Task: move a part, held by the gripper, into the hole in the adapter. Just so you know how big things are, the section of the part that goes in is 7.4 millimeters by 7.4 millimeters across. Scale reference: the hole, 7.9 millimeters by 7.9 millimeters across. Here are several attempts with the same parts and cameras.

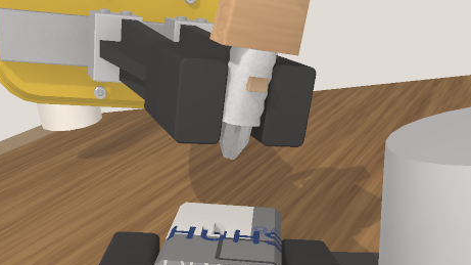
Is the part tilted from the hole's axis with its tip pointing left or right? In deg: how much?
left, 9.7°
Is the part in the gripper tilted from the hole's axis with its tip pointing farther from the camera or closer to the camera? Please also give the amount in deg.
farther, 2.6°
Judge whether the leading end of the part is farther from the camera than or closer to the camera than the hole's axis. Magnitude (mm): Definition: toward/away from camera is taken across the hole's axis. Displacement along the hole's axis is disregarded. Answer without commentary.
farther, 15.3 mm
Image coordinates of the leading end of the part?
(229, 157)

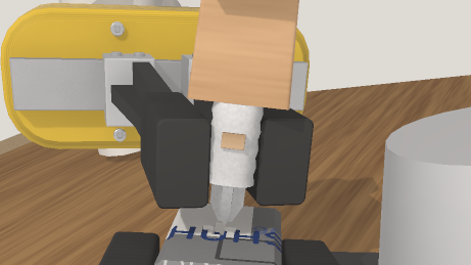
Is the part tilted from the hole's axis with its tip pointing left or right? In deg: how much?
left, 3.3°
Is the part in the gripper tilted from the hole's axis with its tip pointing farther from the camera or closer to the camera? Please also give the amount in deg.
farther, 0.3°
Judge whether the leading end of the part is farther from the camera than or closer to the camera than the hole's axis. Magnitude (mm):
closer, 4.7 mm
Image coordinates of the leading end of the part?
(224, 220)

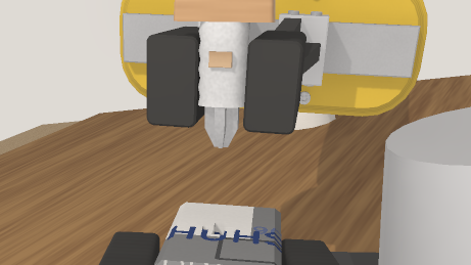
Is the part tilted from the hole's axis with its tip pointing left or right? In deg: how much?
right, 1.3°
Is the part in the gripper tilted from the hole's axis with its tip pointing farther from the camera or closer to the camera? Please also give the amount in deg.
closer, 1.6°
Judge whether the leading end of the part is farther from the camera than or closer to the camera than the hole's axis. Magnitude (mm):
farther, 4.0 mm
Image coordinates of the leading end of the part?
(221, 146)

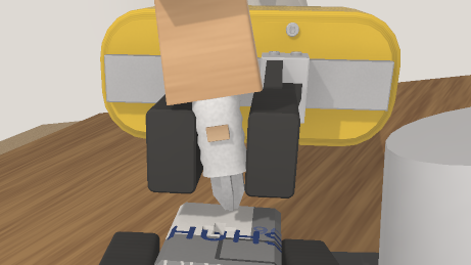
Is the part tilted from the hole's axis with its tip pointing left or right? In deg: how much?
right, 11.3°
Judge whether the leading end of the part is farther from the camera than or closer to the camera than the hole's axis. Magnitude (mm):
farther, 3.4 mm
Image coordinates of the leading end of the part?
(231, 208)

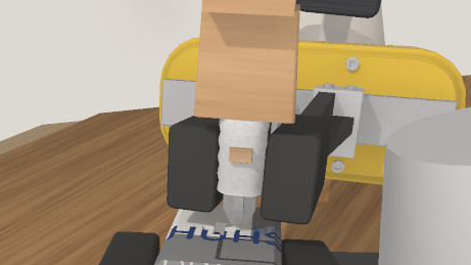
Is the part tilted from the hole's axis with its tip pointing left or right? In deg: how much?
right, 0.4°
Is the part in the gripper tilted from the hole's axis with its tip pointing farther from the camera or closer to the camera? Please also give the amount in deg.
farther, 9.4°
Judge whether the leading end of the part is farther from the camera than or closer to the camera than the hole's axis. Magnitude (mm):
farther, 0.4 mm
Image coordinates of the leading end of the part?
(238, 223)

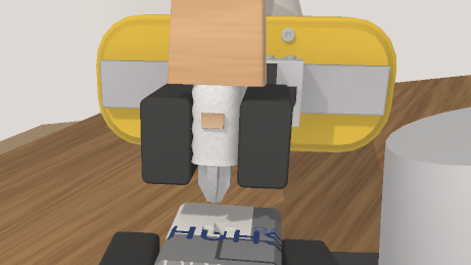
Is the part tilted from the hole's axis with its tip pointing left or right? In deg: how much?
right, 1.3°
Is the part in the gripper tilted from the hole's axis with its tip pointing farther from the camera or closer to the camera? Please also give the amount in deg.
closer, 1.8°
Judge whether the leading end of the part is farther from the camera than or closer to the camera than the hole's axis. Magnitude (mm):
farther, 1.5 mm
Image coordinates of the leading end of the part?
(214, 201)

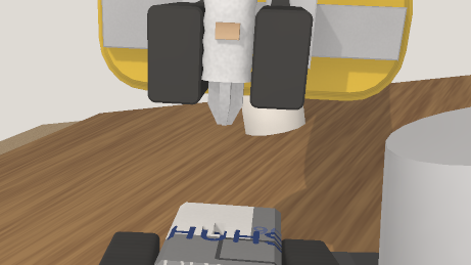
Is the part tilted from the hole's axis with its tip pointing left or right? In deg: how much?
0.0°
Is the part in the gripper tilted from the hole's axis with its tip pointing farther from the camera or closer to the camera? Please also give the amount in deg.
0.0°
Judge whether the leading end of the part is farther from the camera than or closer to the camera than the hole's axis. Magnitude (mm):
0.0 mm
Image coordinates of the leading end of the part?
(224, 124)

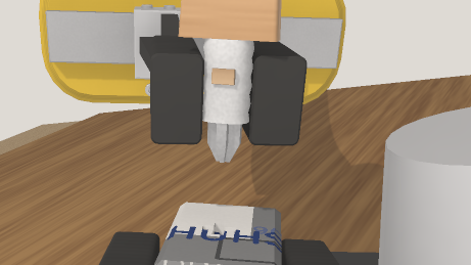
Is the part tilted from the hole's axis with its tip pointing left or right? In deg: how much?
0.0°
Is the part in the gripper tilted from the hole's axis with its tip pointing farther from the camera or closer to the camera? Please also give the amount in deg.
0.0°
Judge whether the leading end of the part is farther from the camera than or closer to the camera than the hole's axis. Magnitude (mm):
farther, 3.5 mm
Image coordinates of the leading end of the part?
(223, 161)
